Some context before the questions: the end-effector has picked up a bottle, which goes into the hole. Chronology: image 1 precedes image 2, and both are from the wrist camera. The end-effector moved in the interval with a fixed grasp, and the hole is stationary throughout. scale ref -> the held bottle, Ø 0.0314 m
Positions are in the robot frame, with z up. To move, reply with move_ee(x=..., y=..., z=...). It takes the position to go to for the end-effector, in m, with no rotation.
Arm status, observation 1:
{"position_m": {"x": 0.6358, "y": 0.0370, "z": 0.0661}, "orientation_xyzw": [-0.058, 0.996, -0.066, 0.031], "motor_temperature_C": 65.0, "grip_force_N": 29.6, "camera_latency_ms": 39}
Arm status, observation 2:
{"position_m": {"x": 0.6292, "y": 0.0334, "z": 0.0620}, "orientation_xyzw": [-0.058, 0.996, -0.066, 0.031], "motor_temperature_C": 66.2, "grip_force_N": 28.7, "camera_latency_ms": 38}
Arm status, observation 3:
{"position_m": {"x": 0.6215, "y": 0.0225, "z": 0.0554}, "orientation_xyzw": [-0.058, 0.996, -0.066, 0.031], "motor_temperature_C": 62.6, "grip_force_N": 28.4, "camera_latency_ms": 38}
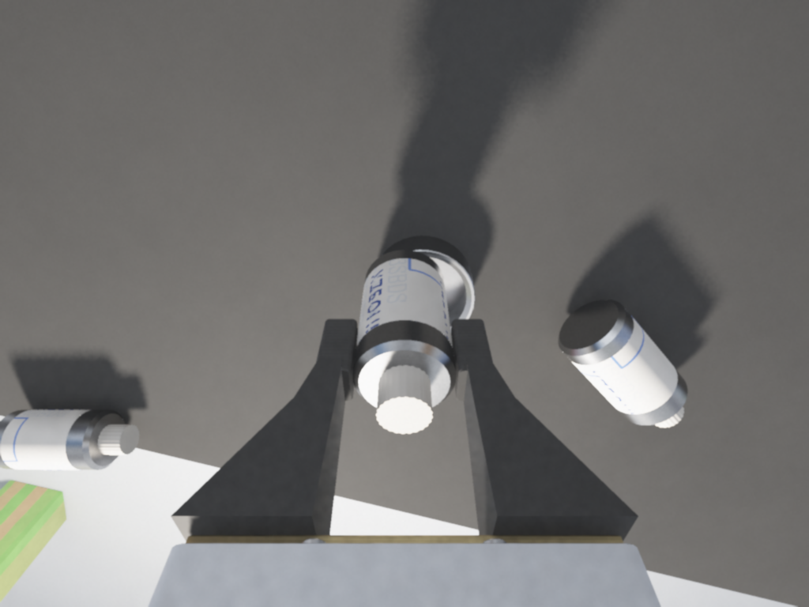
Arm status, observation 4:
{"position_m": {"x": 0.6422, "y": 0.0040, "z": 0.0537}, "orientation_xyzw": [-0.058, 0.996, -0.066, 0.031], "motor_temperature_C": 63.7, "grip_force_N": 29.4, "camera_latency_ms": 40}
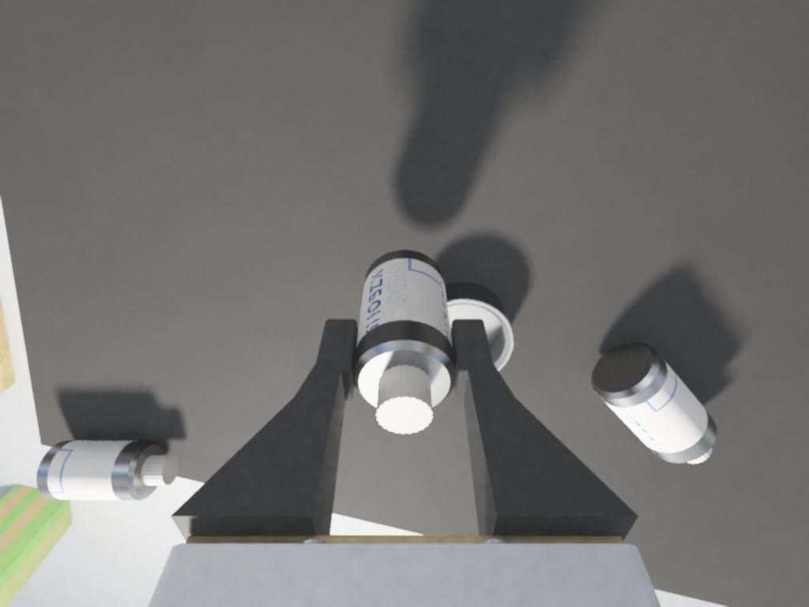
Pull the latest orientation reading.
[-0.058, 0.996, -0.066, 0.031]

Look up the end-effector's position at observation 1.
{"x": 0.6358, "y": 0.0370, "z": 0.0661}
